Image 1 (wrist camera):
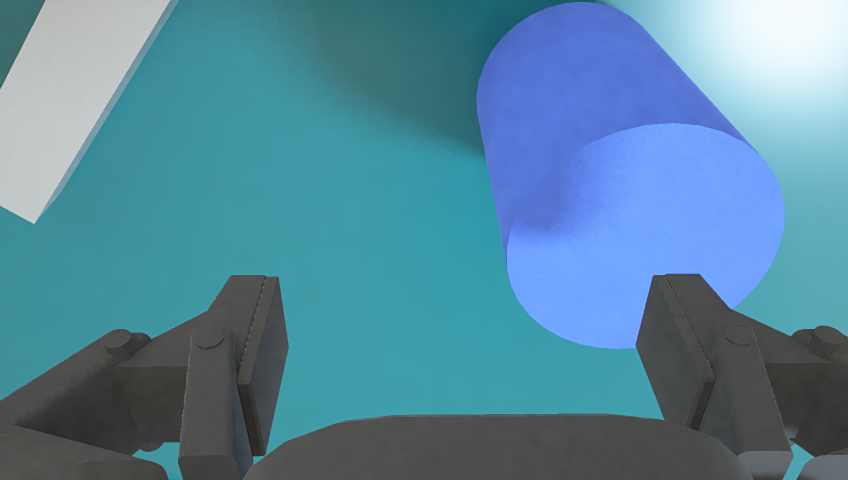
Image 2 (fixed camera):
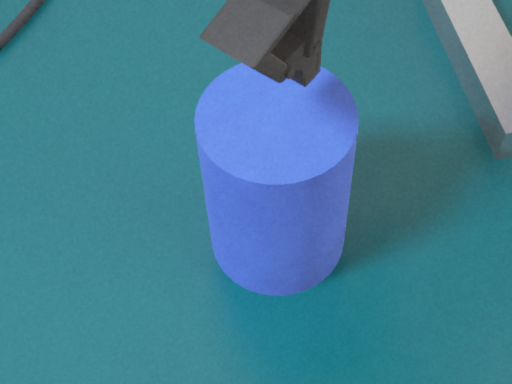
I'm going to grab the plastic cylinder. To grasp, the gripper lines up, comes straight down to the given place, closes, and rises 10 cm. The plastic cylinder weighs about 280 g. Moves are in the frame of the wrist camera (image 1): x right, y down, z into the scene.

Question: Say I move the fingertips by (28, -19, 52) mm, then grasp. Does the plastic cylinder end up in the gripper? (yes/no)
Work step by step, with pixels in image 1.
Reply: Open fingertips: (425, 224) and (684, 223)
Their height above the table: 68 mm
Way in: a finger hits the plastic cylinder at (734, 247).
Answer: no

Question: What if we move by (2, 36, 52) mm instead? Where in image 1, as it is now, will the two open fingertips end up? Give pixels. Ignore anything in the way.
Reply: (329, 420) and (587, 418)

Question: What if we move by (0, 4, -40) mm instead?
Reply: (225, 373) and (733, 370)
